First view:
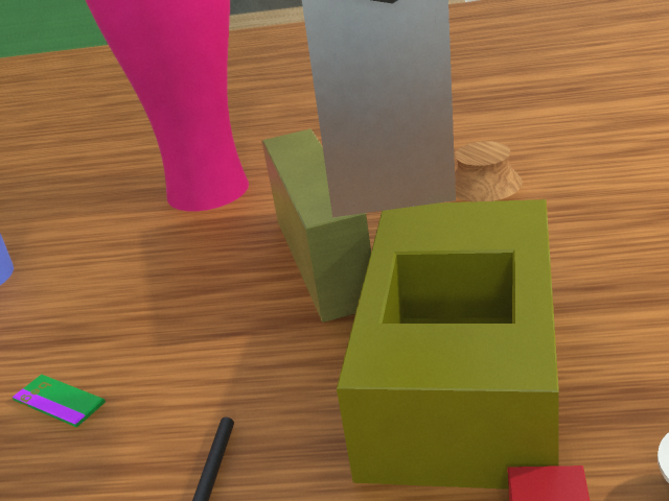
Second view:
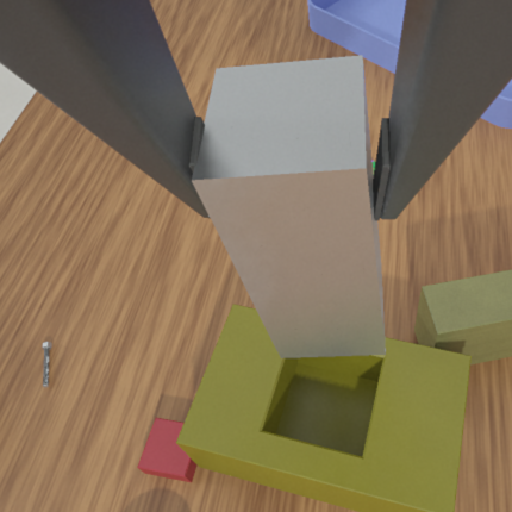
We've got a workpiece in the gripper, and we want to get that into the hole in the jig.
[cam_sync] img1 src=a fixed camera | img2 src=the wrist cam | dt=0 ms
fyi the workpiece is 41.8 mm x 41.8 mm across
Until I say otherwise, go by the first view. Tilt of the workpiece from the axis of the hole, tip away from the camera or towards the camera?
away

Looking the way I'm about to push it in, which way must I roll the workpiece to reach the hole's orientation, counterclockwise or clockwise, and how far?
Clockwise, 14°.

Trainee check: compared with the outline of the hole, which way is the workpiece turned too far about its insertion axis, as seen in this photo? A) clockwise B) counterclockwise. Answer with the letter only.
B

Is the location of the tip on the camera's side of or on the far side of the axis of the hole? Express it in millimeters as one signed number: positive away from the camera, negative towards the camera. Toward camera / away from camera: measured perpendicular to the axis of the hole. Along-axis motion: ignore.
4

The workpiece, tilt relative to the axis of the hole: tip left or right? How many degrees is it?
left, 1°
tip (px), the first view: (386, 177)
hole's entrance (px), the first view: (449, 284)
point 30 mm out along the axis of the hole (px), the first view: (444, 216)
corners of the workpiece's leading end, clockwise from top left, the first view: (324, 156), (435, 141), (455, 200), (332, 217)
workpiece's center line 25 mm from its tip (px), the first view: (380, 114)
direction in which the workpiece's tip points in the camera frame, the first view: [0.12, 0.80, 0.59]
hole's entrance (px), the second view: (324, 392)
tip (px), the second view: (333, 308)
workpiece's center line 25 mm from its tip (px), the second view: (325, 278)
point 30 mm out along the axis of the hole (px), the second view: (321, 366)
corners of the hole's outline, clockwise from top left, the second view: (291, 336), (383, 357), (362, 456), (261, 429)
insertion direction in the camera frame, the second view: [0.04, 0.61, 0.79]
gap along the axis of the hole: 46 mm
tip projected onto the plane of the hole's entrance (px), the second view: (337, 353)
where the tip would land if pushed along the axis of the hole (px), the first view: (399, 283)
